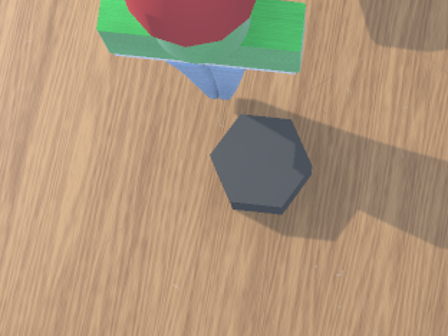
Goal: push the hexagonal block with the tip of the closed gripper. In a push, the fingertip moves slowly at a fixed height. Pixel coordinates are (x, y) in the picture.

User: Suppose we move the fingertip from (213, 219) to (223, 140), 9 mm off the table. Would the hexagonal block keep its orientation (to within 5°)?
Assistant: No.
